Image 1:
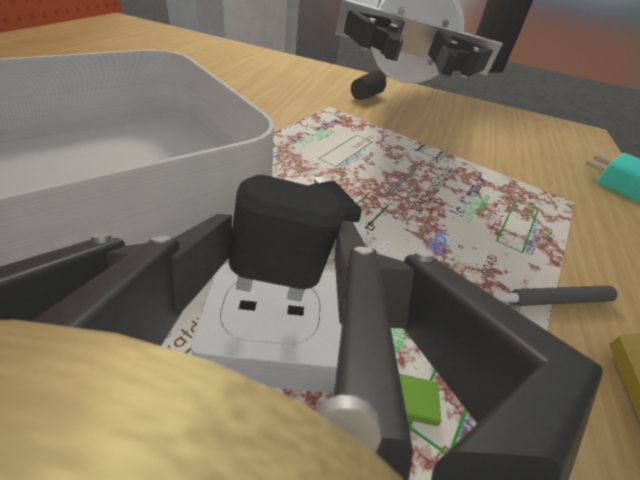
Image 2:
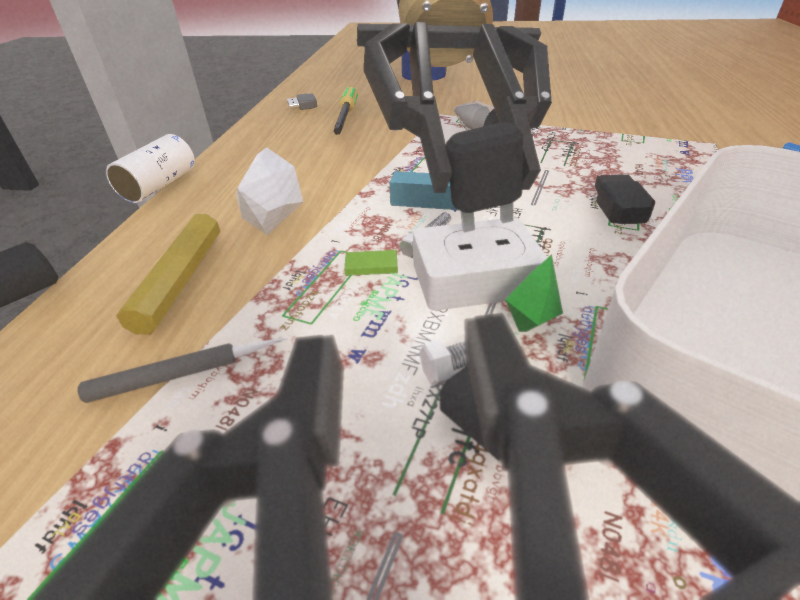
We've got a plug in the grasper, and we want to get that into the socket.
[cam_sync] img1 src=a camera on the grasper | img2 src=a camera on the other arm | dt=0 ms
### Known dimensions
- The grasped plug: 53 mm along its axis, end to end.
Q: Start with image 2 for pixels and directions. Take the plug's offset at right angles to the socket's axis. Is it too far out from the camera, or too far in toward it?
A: Too far out from the camera, 1 mm.

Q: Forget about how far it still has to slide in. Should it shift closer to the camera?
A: Yes

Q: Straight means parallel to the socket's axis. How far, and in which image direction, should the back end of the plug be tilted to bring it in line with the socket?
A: 7° to the right

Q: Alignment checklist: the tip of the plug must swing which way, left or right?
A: left

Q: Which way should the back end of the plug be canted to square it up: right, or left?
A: It should be canted right.

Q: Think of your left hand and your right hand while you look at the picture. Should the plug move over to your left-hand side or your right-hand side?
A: It should move over to the left-hand side.

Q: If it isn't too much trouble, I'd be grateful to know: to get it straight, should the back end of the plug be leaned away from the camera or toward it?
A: Away

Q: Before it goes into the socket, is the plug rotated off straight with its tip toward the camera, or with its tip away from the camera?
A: It's rotated with its tip away from the camera.
